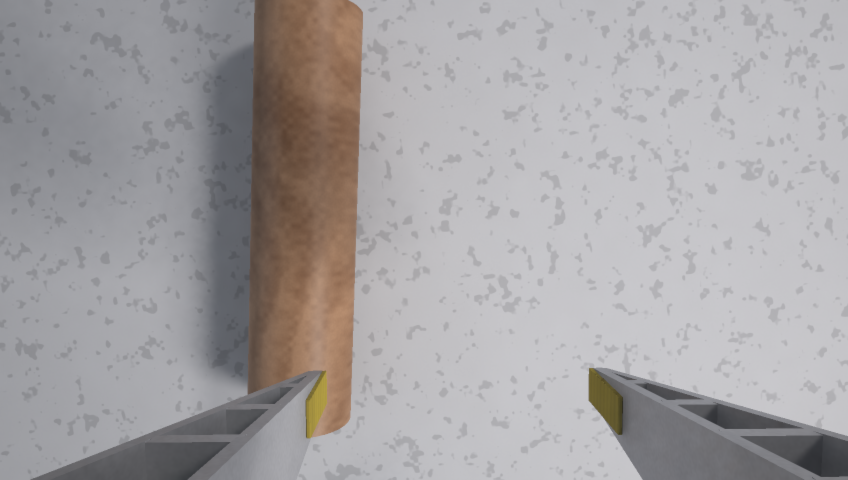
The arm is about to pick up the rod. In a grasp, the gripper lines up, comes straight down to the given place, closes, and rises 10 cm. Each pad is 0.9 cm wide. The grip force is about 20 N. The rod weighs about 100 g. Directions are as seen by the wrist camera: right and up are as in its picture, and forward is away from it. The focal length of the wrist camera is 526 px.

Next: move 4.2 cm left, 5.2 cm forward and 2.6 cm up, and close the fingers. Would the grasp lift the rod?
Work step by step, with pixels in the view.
Open fingertips: (240, 277) and (432, 275)
Their height above the table: 1.8 cm
Way in: clear.
The fingers overlap it by 2.0 cm from their tips.
Width at the pads: 3.7 cm
Once gripped, the pads press on it head-on.
Weight: about 100 g
Center of mass: (304, 218), 2.2 cm horizontally from the middle of where it's gripped
The pads can hold that.
Answer: Yes.

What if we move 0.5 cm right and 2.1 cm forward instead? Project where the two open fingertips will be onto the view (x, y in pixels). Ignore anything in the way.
(353, 368) and (582, 366)

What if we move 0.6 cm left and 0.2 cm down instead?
(305, 394) and (566, 391)

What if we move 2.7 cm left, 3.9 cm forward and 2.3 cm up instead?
(271, 288) and (477, 286)

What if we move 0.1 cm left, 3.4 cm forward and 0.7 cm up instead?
(341, 337) and (553, 335)

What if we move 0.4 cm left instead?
(311, 386) and (573, 384)

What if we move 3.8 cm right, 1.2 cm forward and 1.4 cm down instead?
(463, 422) and (704, 419)
